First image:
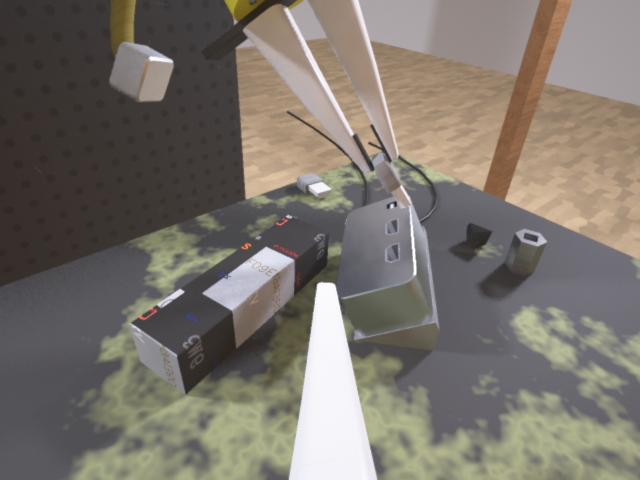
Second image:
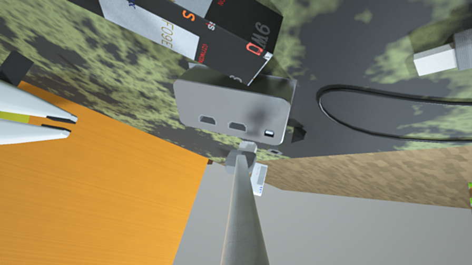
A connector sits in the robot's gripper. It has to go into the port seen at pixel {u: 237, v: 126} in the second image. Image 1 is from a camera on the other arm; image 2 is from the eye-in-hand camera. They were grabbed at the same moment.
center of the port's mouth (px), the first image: (392, 227)
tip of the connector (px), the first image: (404, 202)
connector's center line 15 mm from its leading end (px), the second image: (244, 154)
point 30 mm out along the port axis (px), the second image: (226, 148)
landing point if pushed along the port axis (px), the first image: (408, 211)
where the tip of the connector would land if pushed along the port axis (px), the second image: (250, 139)
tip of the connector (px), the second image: (248, 144)
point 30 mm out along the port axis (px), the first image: (375, 189)
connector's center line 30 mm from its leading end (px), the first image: (383, 167)
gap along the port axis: 8 mm
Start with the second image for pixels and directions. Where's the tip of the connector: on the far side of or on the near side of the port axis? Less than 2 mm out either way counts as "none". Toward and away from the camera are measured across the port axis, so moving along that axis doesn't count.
far side
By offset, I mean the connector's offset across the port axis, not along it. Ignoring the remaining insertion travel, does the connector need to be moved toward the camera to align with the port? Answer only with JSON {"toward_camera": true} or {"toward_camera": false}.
{"toward_camera": true}
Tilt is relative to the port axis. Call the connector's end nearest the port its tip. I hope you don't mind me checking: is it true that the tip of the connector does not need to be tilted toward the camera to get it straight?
No
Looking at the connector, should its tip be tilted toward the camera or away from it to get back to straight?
toward
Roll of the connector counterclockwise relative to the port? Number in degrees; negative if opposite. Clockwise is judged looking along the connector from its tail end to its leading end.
8
